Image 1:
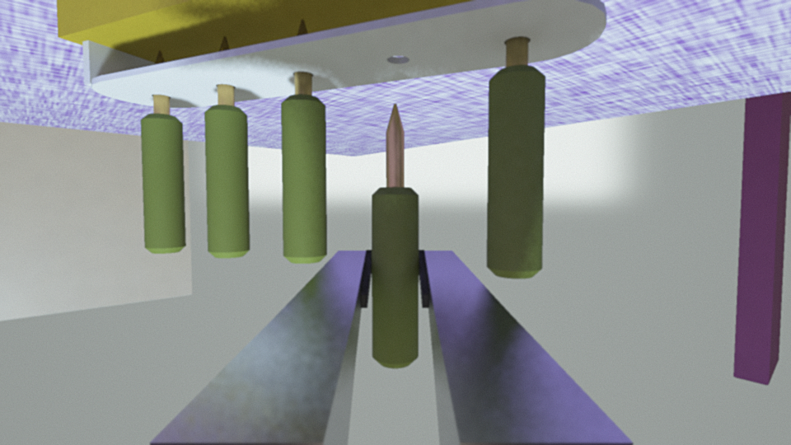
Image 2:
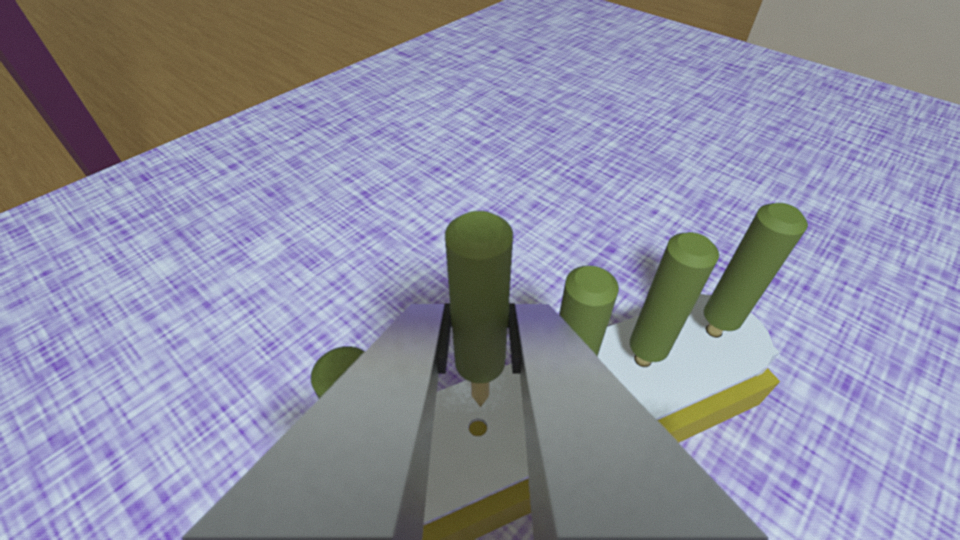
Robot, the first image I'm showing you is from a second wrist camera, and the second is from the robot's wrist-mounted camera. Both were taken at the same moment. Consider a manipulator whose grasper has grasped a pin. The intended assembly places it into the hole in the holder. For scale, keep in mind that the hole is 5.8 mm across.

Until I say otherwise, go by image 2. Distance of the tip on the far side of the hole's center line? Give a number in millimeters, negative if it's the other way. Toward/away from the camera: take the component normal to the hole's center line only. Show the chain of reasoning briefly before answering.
Image 2: tip at [480, 405], hole at [477, 427]
Image 1: tip at [395, 103], hole at [398, 60]
Let g be the gap along the axis, d the offset away from image 2's camera, and s the offset to the right in image 2
s ≈ 0.8 mm
In image 2 it looks 5.7 mm out along the axis: 0.41 g + 0.91 d - 0.01 s = 5.7
In image 1 it looks 10.5 mm out along the axis: 0.94 g + 0.33 d + 0.01 s = 10.5
Solving: g = 10.6 mm, d = 1.5 mm
Final answer: +1.5

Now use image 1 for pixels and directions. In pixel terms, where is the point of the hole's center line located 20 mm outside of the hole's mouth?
[398, 139]

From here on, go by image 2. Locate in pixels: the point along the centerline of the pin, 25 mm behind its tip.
[480, 358]

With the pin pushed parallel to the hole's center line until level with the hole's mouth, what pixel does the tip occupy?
[480, 422]

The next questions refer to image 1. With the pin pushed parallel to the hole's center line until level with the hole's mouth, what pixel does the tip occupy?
[395, 62]
